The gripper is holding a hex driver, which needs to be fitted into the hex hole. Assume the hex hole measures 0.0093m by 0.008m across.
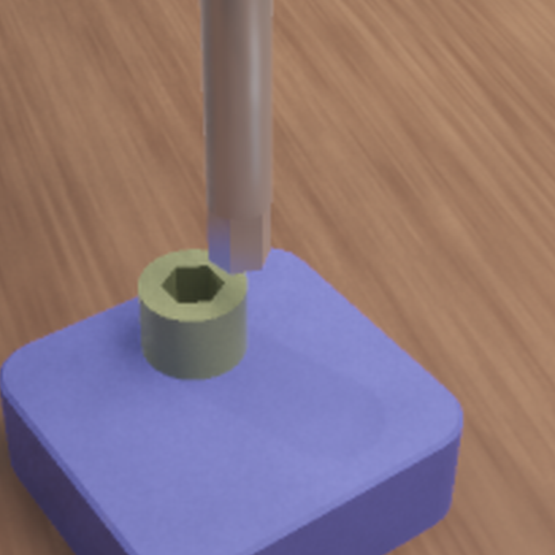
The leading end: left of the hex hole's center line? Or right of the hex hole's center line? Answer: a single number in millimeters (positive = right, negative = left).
6.6
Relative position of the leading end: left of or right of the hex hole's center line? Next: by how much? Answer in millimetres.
Right, 6.6 mm
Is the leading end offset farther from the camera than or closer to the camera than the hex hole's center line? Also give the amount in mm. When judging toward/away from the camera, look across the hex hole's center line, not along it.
Closer, 3.6 mm
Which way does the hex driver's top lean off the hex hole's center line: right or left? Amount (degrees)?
Left, 1 degree
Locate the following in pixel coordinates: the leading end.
[239, 258]
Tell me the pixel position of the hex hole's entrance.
[193, 284]
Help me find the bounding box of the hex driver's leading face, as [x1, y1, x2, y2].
[213, 242, 265, 274]
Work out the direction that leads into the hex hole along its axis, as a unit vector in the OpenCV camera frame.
[-0.03, 0.78, 0.63]
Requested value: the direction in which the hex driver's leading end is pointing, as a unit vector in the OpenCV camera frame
[-0.02, 0.78, 0.62]
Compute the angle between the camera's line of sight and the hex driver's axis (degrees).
51 degrees
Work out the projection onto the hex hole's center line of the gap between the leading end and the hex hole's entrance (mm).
7.7 mm
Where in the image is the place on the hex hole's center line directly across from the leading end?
[191, 242]
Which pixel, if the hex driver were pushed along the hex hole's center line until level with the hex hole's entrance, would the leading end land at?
[239, 300]
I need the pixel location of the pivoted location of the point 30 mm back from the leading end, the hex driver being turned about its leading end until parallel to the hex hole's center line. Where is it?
[239, 72]
